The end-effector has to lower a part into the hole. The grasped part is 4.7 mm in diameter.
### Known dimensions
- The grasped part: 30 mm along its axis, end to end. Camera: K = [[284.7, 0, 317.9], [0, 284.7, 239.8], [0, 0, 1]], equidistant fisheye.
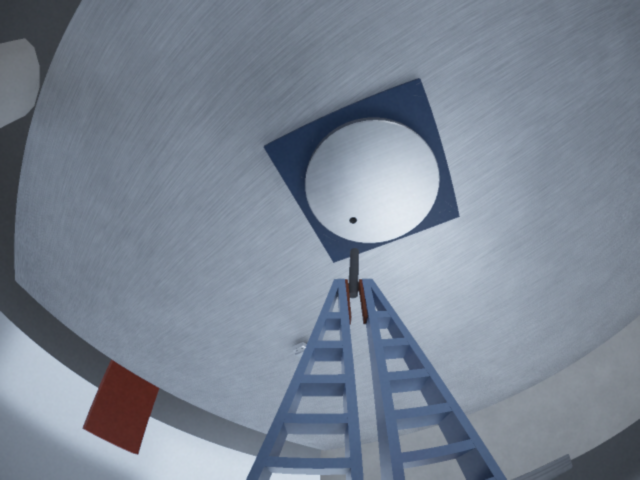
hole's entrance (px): (353, 220)
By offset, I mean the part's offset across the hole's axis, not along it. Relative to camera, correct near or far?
Near
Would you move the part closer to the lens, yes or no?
Yes
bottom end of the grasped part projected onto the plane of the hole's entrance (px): (351, 223)
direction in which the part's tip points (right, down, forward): [0.12, -0.61, 0.79]
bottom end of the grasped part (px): (354, 251)
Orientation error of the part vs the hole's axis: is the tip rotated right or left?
right
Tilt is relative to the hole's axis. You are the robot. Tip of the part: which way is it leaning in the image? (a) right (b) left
a
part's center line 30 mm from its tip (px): (352, 294)
